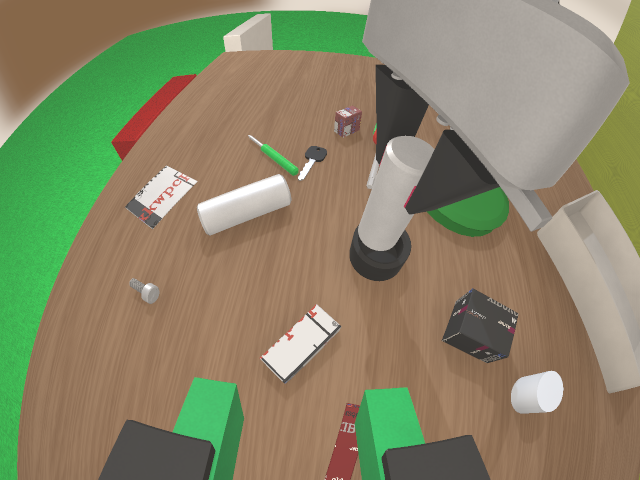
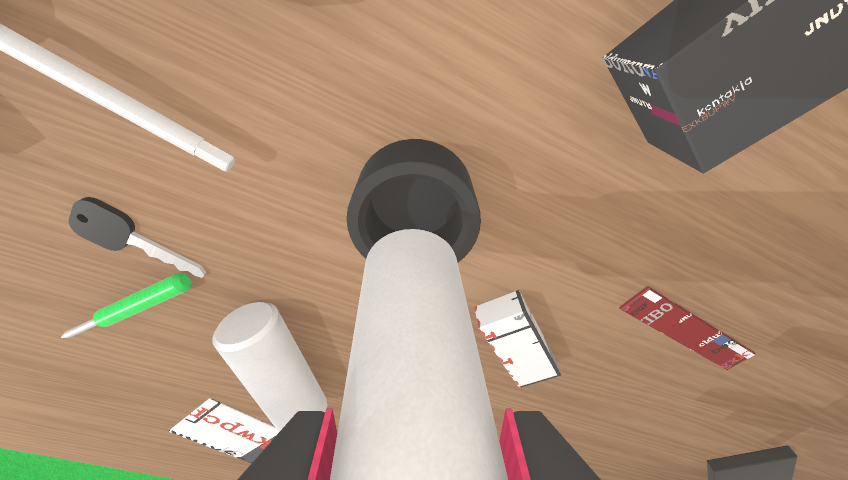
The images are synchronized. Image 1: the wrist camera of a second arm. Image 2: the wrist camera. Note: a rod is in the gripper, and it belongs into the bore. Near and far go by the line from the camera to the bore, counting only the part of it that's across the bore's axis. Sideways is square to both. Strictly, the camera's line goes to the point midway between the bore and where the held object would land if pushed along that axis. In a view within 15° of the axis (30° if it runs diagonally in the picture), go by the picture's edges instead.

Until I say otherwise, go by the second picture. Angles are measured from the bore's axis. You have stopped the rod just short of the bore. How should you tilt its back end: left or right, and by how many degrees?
Left, 2.5°
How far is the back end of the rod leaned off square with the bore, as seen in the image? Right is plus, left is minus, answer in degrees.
2.5°
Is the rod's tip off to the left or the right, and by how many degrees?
The left, 2.5°
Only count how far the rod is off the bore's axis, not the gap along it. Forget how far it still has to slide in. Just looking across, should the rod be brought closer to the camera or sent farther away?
closer
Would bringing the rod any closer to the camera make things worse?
No
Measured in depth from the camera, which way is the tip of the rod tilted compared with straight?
Away from the camera
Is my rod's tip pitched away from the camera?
Yes.
